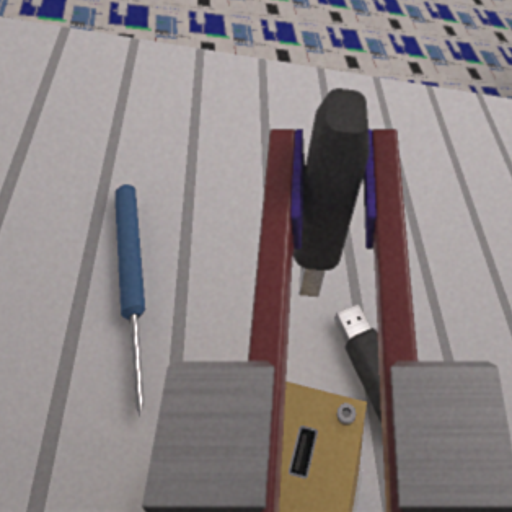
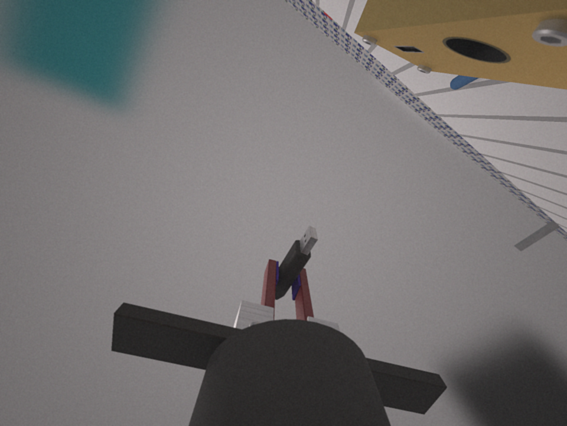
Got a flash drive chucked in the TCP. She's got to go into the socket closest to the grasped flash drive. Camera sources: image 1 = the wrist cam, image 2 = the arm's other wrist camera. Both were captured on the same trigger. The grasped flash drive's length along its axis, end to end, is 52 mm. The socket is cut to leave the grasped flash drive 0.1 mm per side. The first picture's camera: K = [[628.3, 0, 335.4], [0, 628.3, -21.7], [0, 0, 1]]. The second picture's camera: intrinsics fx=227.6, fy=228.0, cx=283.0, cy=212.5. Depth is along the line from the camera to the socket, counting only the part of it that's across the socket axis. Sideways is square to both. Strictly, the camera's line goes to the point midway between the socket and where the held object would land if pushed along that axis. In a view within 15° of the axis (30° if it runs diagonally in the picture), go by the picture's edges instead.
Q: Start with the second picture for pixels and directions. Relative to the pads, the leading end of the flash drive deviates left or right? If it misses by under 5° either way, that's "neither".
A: right

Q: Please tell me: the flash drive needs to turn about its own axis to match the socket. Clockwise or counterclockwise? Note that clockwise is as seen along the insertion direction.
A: clockwise

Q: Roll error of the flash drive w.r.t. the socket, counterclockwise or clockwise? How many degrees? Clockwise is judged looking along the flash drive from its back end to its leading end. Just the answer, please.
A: counterclockwise, 13°
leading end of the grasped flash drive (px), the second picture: [313, 232]

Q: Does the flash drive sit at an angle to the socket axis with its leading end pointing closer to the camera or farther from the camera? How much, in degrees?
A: farther, 8°

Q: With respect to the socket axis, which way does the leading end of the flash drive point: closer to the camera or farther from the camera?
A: farther

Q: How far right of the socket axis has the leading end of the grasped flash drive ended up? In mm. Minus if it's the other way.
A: 1.1

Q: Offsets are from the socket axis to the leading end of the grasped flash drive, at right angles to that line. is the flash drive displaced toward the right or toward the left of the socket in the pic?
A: toward the right
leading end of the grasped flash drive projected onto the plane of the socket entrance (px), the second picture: [412, 47]
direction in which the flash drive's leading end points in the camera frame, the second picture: [0.44, -0.80, -0.41]
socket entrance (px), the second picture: [408, 49]
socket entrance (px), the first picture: [303, 451]
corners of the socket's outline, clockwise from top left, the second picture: [394, 46], [413, 46], [423, 52], [403, 51]
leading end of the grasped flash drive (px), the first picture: [309, 270]

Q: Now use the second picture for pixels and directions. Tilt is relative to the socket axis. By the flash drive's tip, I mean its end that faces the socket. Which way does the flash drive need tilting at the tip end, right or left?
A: Left

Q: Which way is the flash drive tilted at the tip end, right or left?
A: Right
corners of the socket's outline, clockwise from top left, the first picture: [301, 427], [316, 431], [305, 476], [290, 472]

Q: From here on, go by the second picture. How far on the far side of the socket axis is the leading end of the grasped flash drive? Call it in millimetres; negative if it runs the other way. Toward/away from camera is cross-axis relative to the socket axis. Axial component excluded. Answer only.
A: -4.8
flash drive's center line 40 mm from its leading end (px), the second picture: [282, 280]
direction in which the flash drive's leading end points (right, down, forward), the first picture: [-0.15, 0.82, 0.56]
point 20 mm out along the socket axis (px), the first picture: [304, 414]
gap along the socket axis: 88.7 mm
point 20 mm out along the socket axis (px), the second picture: [379, 104]
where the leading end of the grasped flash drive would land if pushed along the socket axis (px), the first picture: [304, 470]
